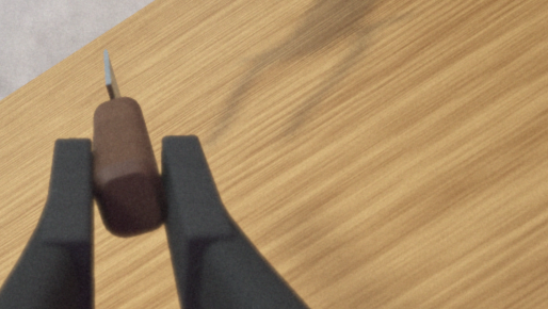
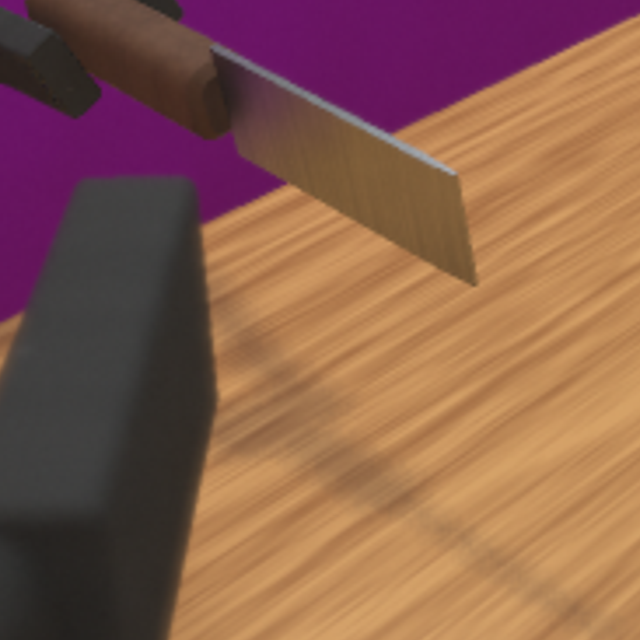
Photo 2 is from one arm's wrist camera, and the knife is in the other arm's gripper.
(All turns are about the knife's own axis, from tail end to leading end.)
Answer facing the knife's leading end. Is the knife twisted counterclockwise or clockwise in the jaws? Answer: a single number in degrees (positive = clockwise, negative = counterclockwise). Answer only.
15.6
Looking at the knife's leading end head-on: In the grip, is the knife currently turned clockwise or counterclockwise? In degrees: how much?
15.6° clockwise
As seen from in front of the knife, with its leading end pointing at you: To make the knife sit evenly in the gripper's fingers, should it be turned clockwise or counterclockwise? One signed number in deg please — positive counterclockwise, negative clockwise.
15.6
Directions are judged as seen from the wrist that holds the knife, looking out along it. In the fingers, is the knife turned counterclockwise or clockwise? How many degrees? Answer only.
15.6° counterclockwise
